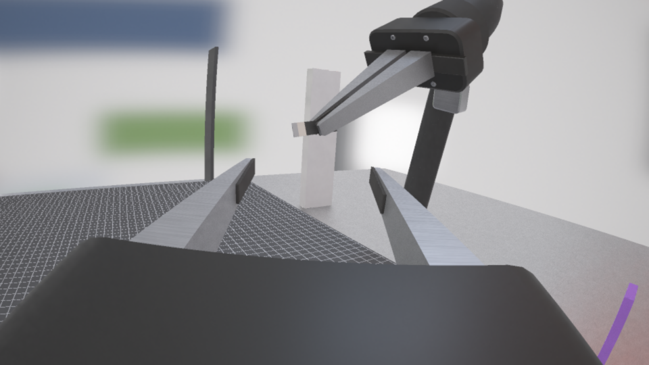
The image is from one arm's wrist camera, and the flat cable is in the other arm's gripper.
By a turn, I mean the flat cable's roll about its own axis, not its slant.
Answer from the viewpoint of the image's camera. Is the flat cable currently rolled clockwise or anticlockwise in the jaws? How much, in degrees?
anticlockwise, 18.5°
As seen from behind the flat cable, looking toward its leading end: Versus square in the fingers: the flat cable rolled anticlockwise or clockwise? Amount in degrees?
clockwise, 18.5°
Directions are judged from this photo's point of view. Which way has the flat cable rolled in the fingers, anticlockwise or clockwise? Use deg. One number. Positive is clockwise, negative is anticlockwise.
-18.5
